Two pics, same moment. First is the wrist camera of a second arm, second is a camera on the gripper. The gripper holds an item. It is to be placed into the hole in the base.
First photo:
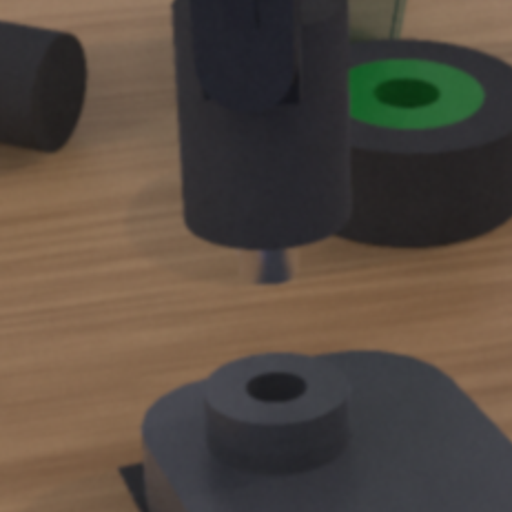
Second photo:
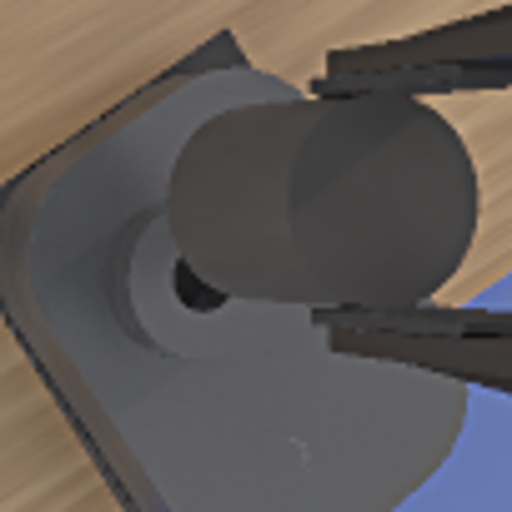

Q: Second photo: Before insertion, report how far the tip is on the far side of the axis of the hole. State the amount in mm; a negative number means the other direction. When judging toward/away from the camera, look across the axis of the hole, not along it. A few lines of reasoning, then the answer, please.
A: The second photo: tip at (225, 202), hole at (203, 278)
The first photo: tip at (269, 272), hole at (276, 387)
Let g be the gap along the axis, d the offset away from the second photo's camera, and s the offset downward in the second photo
s ≈ -7.1 mm
In the second photo it looks 1.5 mm out along the axis: 0.42 g + 0.91 d + 0.04 s = 1.5
In the first photo it looks 11.9 mm out along the axis: 0.87 g - 0.14 d - 0.47 s = 11.9
Solving: g = 9.5 mm, d = -2.4 mm
=> -2.4
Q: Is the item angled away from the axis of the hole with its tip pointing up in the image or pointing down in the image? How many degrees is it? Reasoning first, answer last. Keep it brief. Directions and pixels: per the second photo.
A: Tip at (225, 202)
20 mm back along its center line: (330, 201)
If it were straight, that would be at (330, 201)
The difference has a component of 0.0 px up in the image
At about 12.12 px/mm, that's 0.0 / 12.12 = 0.0 mm
Its back end leans asin(0.0 / 20) = 0° that way
=> 0°
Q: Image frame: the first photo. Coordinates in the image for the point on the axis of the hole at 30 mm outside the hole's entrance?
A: (266, 114)
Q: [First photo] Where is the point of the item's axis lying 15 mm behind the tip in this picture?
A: (264, 138)
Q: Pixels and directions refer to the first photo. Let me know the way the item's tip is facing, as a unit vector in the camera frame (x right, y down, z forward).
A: [0.05, 0.88, 0.48]
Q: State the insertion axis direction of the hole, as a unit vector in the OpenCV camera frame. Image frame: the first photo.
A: [0.05, 0.88, 0.48]
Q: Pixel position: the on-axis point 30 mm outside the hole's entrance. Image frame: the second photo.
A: (357, 287)
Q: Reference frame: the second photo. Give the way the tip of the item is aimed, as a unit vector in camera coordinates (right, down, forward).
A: [-0.50, 0.03, 0.86]
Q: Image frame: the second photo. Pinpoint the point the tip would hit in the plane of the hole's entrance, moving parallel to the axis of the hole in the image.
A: (182, 203)
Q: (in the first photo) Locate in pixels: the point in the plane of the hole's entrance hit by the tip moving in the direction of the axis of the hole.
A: (271, 352)
